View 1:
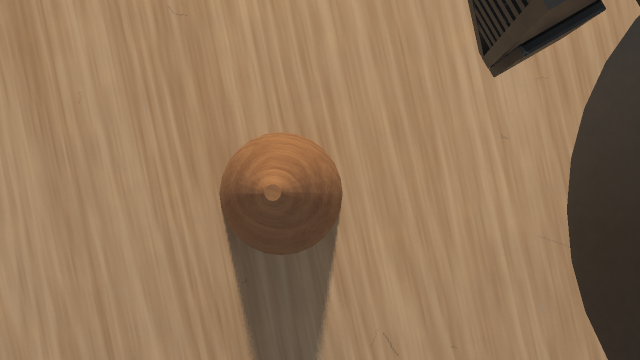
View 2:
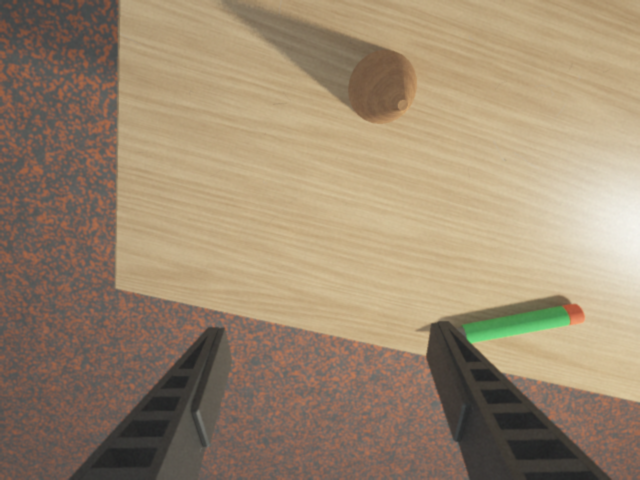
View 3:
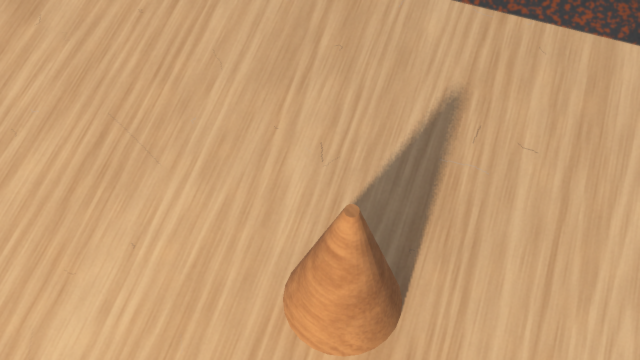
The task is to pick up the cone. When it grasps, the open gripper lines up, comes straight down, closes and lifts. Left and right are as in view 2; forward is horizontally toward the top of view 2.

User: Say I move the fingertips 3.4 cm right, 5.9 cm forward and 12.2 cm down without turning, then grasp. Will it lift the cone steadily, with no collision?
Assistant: Yes.

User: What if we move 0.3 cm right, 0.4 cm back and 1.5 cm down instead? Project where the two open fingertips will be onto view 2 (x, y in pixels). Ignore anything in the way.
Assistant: (246, 320) and (422, 316)

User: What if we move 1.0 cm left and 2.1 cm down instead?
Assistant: (215, 302) and (386, 298)
